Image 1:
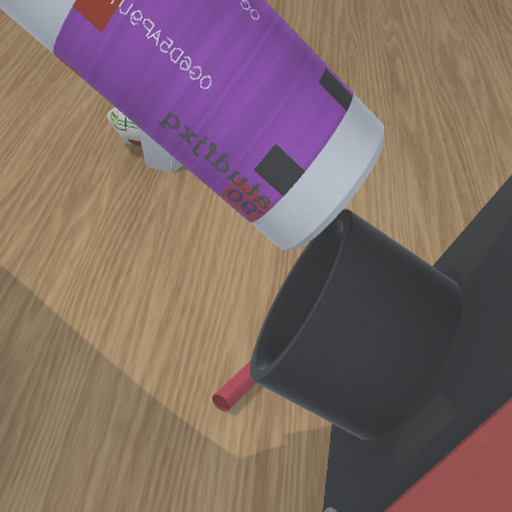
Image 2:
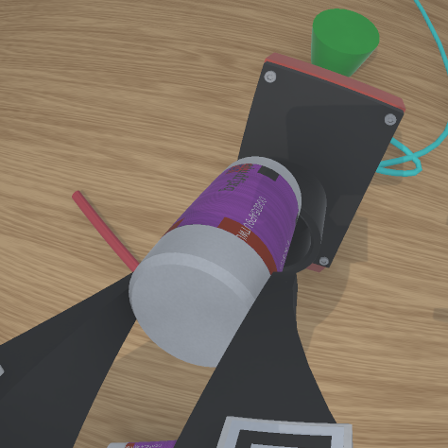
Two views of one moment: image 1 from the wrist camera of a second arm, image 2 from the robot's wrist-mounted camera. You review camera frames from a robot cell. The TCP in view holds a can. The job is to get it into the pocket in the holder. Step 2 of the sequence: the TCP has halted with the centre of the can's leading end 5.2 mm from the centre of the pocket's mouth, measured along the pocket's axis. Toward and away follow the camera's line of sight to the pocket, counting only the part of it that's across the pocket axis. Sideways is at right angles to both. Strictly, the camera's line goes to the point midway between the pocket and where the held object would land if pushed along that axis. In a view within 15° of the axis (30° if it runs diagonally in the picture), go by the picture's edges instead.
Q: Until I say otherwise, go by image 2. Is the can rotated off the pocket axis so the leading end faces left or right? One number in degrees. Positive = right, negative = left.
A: 3
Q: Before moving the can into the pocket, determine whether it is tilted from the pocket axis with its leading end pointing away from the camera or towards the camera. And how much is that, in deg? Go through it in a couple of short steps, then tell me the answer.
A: Leading end at (258, 197)
50 mm back along its center line: (225, 255)
If it were straight, that would be at (227, 272)
The difference has a component of 14.8 px towards the camera
At about 2.01 px/mm, that's 14.8 / 2.01 = 7.4 mm
Its tail end leans asin(7.4 / 50) = 9° that way, so its leading end points away from the camera
Answer: 9° away
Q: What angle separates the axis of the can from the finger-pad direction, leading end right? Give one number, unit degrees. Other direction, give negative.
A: -1
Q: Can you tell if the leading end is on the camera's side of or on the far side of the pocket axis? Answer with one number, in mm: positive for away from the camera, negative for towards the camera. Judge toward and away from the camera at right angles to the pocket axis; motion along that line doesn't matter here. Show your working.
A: Image 2: leading end at (258, 197), pocket at (269, 239)
Image 1: leading end at (335, 192), pocket at (297, 295)
Let g be the gap along the axis, d the offset away from image 2's camera, and s the offset to the right in image 2
s ≈ -12.2 mm
In image 2 it looks -16.5 mm out along the axis: 0.65 g + 0.76 d + 0.04 s = -16.5
In image 1 it looks 4.1 mm out along the axis: 0.98 g + 0.12 d - 0.17 s = 4.1
Solving: g = 5.2 mm, d = -25.5 mm
Answer: -25.5
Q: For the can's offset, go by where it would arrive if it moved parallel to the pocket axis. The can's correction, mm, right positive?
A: 12.2 mm
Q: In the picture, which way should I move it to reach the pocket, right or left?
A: right
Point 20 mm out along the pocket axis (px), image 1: (232, 256)
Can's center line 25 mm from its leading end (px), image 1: (259, 120)
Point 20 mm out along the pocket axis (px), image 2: (261, 265)
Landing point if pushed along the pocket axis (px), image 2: (261, 191)
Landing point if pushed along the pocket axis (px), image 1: (352, 203)
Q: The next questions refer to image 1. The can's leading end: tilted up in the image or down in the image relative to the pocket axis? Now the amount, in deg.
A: 9° down
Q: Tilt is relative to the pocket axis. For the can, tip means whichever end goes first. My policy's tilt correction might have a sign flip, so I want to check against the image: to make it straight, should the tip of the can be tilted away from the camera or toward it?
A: The tip should be tilted toward the camera.
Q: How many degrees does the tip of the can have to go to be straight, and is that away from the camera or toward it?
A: 2°, toward the camera
